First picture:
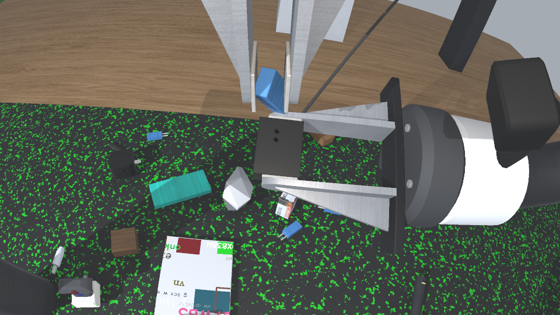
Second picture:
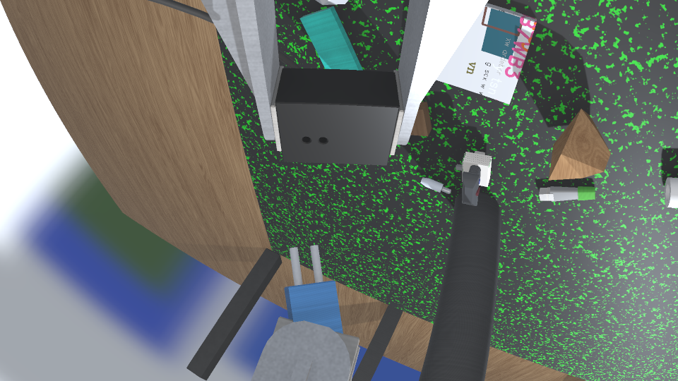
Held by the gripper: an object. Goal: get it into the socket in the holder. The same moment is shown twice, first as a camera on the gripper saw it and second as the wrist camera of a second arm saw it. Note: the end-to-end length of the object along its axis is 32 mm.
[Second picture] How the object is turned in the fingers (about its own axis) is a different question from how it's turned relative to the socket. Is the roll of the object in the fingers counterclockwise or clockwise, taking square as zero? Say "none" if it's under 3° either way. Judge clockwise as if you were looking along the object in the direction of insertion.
clockwise
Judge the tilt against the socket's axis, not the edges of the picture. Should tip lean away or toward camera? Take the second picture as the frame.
away
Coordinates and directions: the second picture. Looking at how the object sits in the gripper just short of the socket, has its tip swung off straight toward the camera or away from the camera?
Its tip has swung 20° toward the camera.
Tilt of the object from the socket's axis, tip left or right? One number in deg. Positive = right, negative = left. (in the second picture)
-12
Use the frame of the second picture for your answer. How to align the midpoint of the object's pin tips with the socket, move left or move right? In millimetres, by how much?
0.6 mm right
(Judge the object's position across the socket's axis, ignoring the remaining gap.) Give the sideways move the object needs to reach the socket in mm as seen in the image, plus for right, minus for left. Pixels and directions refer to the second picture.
+0.6 mm
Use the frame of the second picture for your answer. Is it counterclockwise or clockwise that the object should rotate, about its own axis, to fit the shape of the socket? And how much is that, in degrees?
15° counterclockwise
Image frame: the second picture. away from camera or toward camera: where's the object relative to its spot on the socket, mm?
toward camera, 3.0 mm
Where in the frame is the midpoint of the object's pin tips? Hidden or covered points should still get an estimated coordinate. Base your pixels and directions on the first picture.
[287, 106]
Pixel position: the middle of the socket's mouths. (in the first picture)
[276, 135]
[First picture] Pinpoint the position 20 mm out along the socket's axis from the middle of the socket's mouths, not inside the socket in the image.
[279, 121]
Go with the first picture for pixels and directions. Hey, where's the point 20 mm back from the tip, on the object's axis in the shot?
[274, 92]
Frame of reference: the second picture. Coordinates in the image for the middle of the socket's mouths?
[314, 140]
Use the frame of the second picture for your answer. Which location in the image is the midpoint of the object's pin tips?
[303, 246]
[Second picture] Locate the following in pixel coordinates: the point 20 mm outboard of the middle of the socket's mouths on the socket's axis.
[310, 195]
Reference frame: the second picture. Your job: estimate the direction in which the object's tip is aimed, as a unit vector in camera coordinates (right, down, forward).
[-0.15, -0.96, 0.22]
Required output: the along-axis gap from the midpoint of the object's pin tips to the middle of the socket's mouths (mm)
36.9
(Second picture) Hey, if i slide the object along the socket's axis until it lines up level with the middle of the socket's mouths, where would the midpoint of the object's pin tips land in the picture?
[313, 133]
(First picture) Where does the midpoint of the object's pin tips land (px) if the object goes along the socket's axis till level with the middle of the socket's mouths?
[282, 135]
